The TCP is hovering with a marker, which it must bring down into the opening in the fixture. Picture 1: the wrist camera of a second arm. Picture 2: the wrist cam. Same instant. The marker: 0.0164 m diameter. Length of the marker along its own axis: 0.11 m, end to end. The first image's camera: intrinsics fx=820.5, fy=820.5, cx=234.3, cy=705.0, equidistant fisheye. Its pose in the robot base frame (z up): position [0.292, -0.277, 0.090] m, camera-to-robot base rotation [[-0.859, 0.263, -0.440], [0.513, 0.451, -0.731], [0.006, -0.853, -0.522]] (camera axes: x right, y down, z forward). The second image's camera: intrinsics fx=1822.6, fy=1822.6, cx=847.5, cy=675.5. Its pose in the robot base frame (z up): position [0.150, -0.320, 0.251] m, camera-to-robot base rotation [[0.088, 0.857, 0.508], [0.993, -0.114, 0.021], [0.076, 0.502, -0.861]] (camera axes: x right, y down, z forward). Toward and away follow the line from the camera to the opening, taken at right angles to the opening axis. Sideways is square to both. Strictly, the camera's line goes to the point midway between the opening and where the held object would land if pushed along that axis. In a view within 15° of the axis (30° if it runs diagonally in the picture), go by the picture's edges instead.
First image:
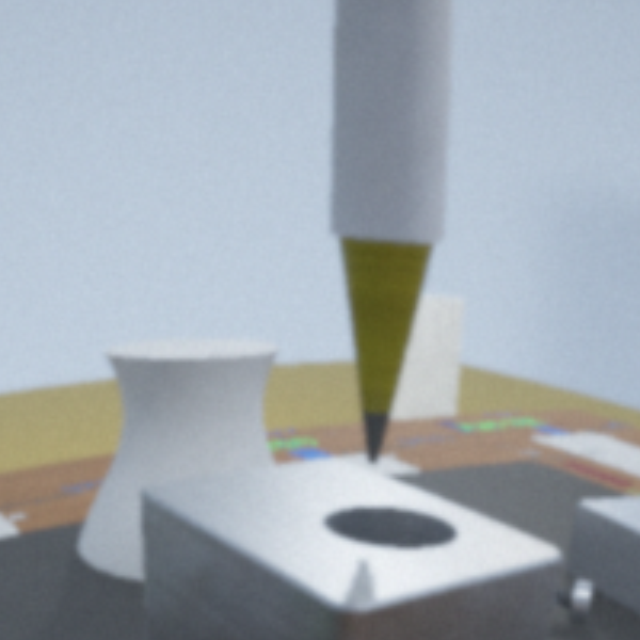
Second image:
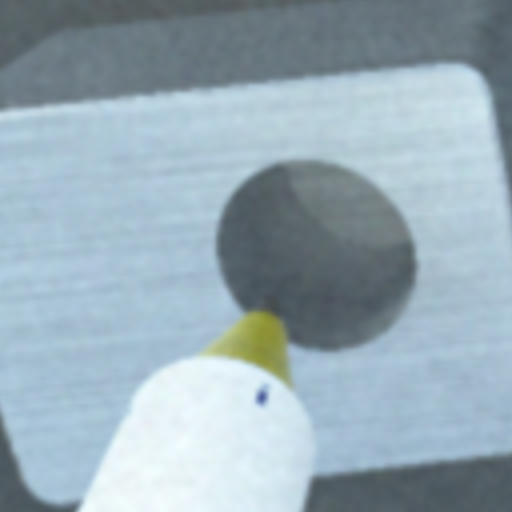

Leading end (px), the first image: (372, 463)
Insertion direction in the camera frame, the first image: [-0.01, 0.85, 0.52]
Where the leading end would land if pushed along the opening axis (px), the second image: (289, 275)
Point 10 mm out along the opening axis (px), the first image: (395, 465)
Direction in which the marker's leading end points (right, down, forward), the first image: [0.00, 0.82, 0.58]
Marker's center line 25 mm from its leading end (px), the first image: (382, 306)
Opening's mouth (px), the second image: (317, 257)
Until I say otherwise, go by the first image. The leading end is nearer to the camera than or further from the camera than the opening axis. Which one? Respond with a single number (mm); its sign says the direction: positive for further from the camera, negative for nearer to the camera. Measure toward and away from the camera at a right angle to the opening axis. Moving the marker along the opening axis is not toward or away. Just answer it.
1.6
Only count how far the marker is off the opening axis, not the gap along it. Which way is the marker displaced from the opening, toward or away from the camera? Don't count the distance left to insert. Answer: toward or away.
away
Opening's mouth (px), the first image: (390, 525)
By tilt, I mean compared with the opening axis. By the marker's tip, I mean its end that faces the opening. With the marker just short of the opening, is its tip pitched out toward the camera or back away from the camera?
Back away from the camera
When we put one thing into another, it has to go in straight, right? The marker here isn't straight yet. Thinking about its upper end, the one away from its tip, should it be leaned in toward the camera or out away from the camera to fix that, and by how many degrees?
Out away from the camera, 3.9 degrees.
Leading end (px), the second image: (272, 303)
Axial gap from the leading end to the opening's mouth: 9.6 mm
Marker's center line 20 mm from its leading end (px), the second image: (245, 376)
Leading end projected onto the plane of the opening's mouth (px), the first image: (368, 520)
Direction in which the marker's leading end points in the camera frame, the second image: [-0.14, -0.53, 0.84]
